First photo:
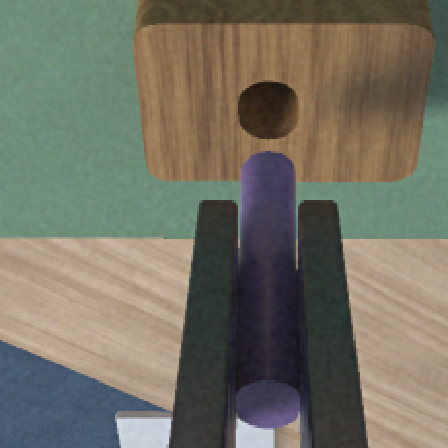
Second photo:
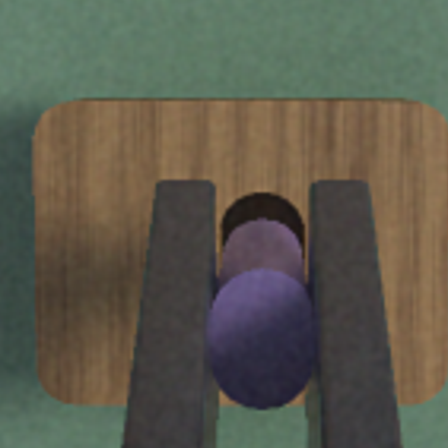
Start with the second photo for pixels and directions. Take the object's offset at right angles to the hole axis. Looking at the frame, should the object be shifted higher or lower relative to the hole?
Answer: Higher
